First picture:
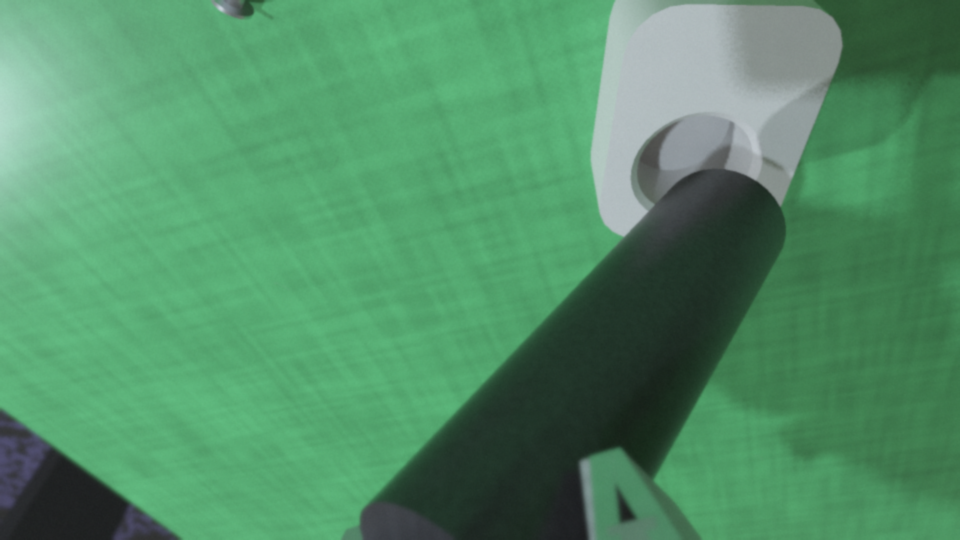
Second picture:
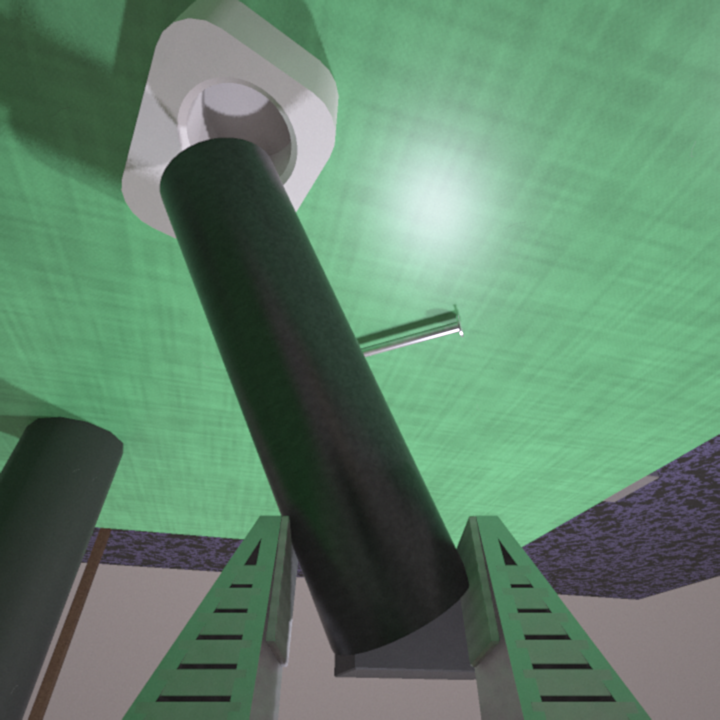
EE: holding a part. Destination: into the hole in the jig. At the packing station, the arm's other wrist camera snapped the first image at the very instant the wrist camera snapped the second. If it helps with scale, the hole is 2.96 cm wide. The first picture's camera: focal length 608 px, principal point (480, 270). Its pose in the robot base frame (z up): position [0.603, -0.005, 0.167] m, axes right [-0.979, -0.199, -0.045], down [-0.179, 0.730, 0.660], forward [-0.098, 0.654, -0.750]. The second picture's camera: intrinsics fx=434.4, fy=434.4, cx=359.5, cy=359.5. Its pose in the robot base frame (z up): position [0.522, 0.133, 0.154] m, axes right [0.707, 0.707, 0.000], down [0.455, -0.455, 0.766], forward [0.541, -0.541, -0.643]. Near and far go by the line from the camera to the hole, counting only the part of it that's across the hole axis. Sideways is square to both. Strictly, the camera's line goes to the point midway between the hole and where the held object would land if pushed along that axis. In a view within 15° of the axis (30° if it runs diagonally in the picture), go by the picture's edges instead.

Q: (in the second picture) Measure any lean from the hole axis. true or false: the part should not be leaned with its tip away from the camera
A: false
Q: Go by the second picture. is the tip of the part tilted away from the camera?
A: no
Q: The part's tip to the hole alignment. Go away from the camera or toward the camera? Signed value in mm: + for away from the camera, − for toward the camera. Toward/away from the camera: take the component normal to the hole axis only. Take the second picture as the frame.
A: 0.1
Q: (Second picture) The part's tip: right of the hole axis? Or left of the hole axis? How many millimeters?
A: Left, 0.4 mm
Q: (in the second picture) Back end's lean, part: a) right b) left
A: a
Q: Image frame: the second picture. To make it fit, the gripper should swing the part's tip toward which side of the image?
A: Right
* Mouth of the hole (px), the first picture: (695, 170)
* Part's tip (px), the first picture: (719, 226)
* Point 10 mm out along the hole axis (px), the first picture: (704, 191)
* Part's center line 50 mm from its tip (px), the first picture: (629, 346)
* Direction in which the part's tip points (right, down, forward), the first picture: [0.58, -0.48, 0.66]
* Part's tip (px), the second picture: (220, 185)
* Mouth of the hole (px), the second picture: (238, 143)
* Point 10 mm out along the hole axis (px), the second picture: (232, 160)
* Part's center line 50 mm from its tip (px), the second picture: (294, 360)
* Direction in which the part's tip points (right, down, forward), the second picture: [-0.41, -0.87, 0.26]
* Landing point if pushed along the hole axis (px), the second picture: (237, 142)
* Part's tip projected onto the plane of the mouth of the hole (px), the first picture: (696, 170)
